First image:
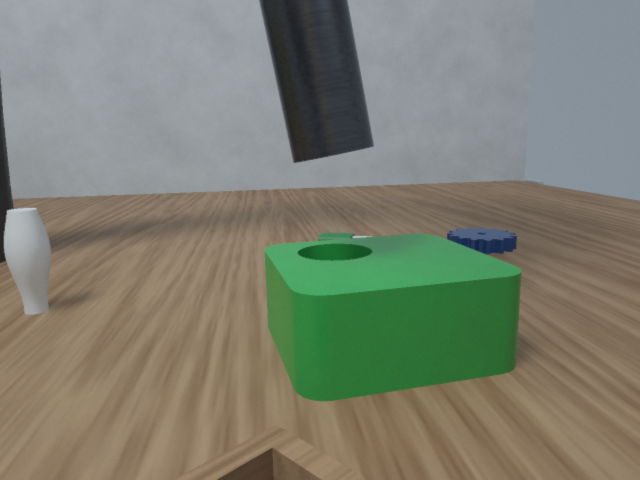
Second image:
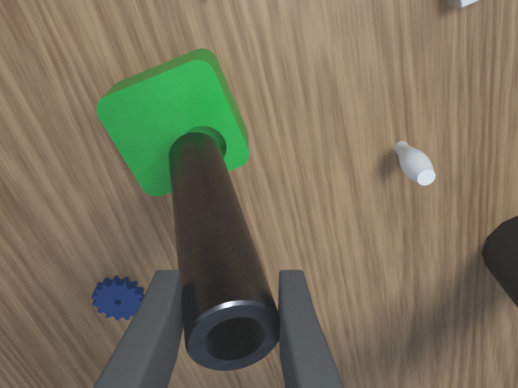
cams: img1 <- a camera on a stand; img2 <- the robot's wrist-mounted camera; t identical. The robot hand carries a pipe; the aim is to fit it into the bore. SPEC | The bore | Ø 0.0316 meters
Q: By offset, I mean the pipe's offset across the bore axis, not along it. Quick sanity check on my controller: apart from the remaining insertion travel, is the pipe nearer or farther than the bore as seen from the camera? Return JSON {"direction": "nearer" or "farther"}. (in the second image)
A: {"direction": "nearer"}
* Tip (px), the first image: [333, 154]
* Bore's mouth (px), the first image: [334, 251]
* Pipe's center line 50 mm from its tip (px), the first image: [306, 17]
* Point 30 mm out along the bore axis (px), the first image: [333, 180]
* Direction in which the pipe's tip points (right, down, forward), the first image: [0.20, 0.96, 0.18]
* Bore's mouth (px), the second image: [203, 147]
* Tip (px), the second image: [195, 156]
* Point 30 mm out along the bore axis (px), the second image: [200, 166]
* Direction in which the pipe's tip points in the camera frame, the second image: [-0.22, -0.49, 0.84]
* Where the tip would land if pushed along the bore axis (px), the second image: [200, 131]
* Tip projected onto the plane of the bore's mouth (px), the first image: [335, 258]
